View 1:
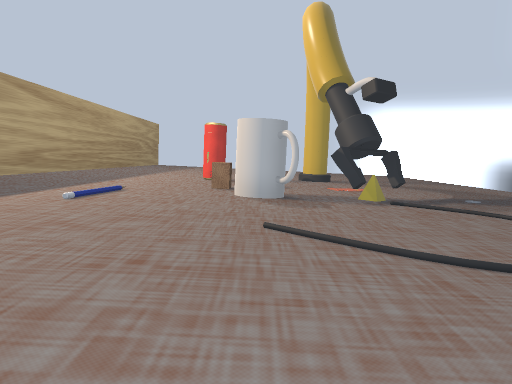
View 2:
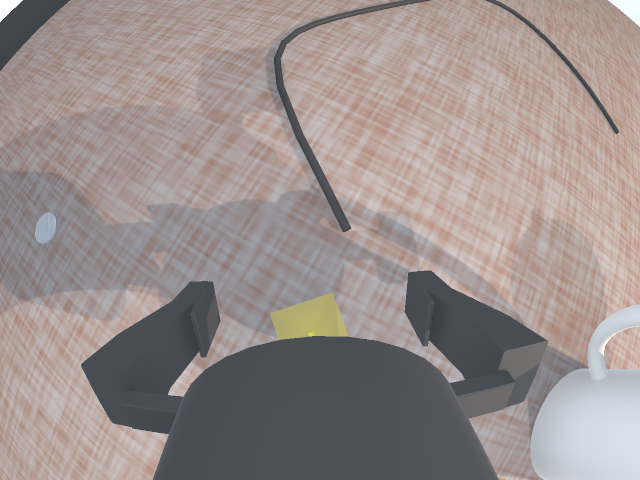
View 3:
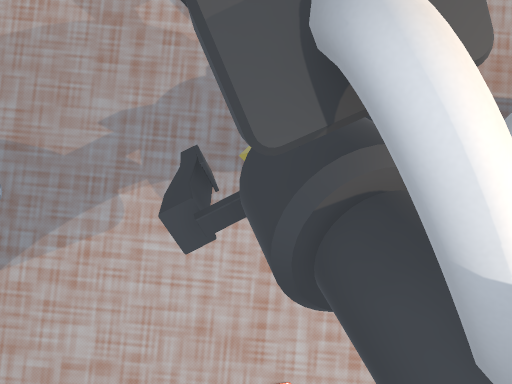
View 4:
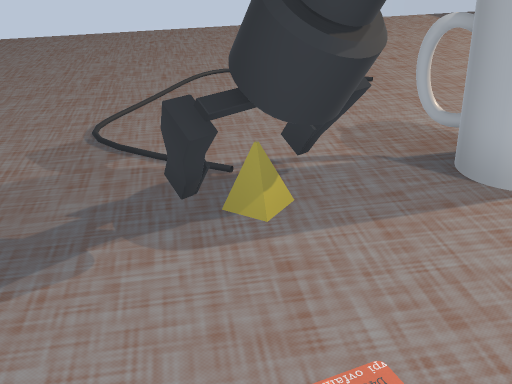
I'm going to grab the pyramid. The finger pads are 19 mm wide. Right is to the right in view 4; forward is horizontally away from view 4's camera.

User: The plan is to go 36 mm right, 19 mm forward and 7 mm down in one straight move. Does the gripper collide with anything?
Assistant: Yes.
